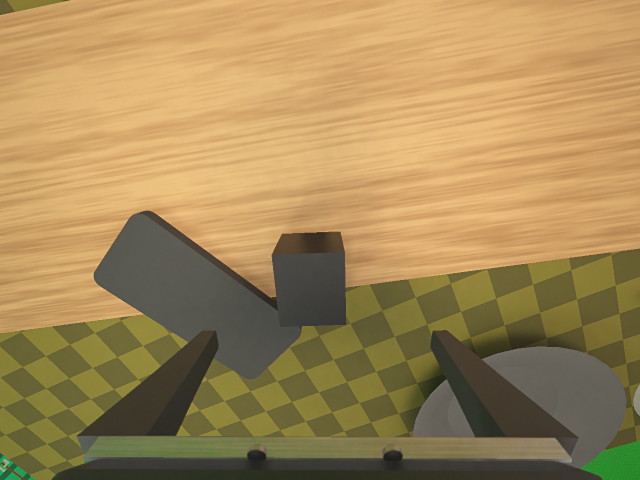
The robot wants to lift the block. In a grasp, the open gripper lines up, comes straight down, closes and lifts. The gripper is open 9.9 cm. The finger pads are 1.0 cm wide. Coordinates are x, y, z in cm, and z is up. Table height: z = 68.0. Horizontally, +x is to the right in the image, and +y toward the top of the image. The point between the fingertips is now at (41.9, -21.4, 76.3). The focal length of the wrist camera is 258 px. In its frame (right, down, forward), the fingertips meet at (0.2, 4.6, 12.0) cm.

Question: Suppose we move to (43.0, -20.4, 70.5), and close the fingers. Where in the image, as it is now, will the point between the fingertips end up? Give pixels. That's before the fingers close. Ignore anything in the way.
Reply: (340, 266)

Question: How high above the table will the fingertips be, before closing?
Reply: 2.5 cm

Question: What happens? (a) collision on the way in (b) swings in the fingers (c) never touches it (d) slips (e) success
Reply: e

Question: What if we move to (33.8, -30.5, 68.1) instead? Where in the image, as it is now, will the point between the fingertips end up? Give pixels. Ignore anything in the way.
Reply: (231, 357)

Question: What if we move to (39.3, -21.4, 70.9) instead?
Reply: (284, 282)

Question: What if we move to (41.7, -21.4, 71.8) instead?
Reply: (321, 288)

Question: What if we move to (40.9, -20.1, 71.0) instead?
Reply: (308, 265)

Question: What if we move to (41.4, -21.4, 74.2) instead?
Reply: (314, 311)

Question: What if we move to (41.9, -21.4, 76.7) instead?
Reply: (323, 344)
